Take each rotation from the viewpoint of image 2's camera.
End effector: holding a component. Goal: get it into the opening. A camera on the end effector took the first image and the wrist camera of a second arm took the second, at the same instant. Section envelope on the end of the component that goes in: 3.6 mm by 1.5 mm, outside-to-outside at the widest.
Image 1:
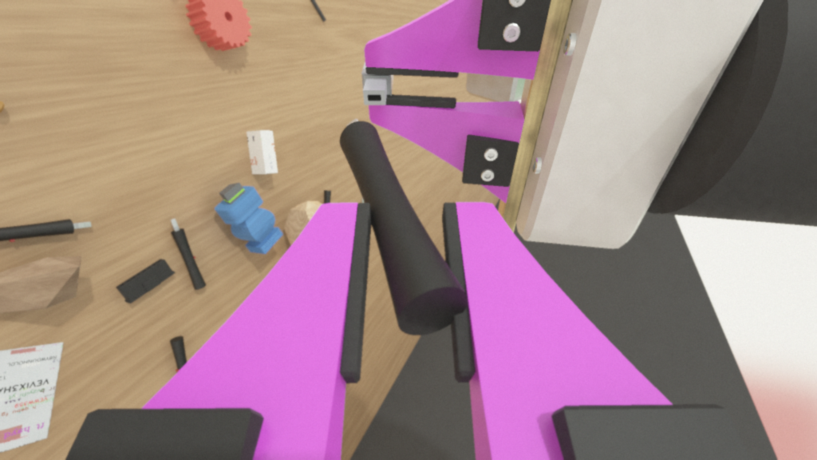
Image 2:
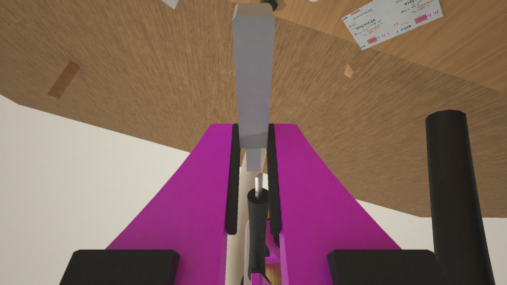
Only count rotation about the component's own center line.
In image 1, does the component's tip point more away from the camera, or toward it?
Away
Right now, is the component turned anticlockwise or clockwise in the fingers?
Clockwise
